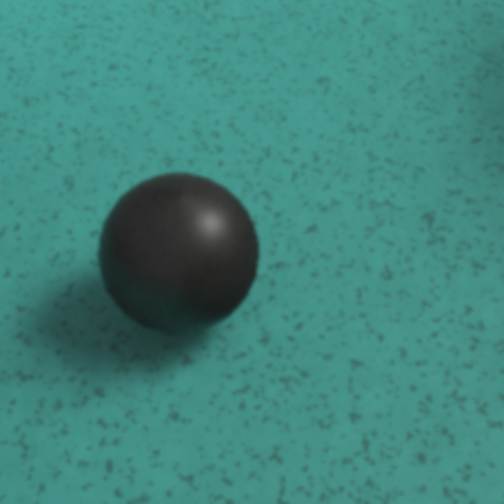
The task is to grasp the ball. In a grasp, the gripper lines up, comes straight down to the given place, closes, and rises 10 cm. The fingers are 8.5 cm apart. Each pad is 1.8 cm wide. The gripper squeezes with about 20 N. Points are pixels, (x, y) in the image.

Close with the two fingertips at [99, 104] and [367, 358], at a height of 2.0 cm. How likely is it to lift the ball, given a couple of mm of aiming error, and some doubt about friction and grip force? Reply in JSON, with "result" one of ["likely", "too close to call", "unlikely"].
{"result": "too close to call"}
